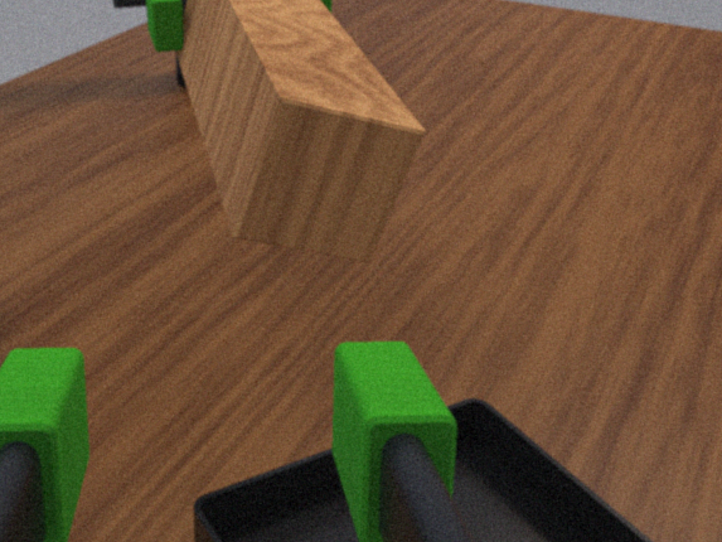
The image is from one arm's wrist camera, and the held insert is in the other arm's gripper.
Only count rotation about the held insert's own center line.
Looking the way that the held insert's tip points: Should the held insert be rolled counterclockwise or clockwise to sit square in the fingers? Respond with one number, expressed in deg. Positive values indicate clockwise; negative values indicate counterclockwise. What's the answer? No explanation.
+18
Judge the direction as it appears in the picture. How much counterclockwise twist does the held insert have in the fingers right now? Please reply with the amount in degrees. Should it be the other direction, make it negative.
-18
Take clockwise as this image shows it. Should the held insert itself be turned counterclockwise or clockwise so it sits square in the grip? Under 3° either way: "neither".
counterclockwise
